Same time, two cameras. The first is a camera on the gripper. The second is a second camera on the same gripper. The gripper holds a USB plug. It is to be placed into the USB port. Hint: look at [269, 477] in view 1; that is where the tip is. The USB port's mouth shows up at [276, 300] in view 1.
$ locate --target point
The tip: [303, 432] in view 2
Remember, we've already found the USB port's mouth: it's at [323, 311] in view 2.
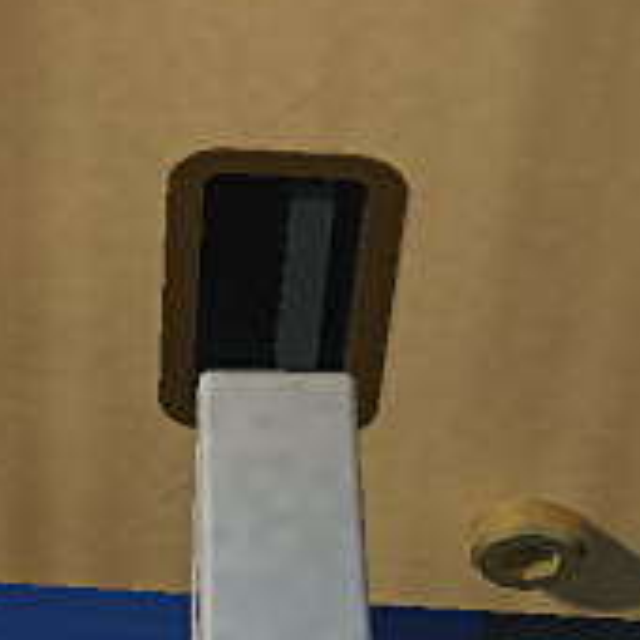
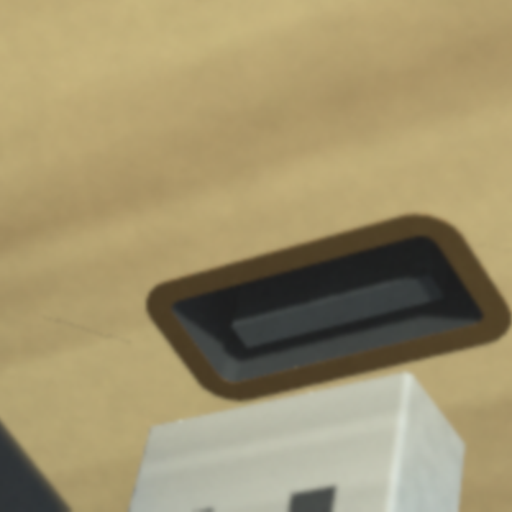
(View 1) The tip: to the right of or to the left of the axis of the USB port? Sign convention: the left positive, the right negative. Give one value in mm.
0.2
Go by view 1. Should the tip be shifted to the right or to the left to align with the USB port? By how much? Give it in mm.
right, 0.2 mm
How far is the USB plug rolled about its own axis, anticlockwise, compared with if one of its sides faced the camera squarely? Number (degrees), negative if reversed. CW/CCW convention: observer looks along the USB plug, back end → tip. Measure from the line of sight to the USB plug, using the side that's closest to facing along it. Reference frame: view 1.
-3.2
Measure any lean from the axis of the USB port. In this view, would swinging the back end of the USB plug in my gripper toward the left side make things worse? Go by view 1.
No
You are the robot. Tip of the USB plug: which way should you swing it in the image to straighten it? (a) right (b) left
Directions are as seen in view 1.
a
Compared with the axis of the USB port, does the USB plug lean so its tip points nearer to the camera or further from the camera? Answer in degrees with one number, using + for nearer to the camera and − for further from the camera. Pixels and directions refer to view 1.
2.3
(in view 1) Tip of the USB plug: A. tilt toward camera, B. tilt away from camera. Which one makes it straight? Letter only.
B
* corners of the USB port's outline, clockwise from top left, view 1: [204, 170], [372, 179], [342, 418], [191, 409]
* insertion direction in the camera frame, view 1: [0.05, -0.64, 0.77]
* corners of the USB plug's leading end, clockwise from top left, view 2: [147, 422], [410, 365], [468, 443], [206, 492]
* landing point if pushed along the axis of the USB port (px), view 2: [324, 307]
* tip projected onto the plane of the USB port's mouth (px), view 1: [270, 296]
